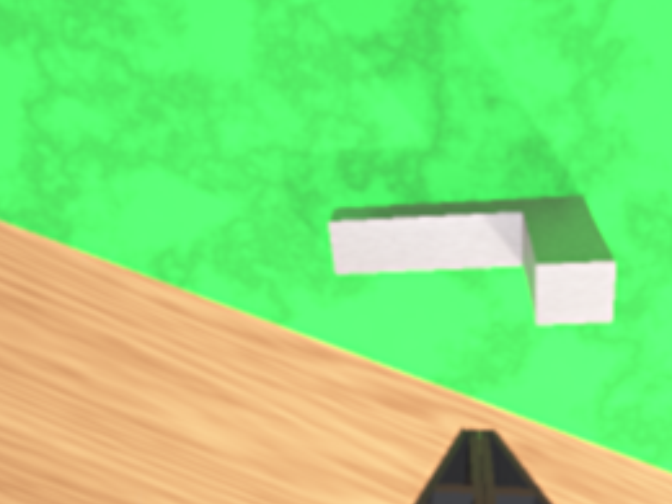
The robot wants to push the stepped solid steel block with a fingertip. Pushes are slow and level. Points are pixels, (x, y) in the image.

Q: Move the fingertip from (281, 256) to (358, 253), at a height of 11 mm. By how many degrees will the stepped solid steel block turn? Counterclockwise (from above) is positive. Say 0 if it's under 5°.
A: 0
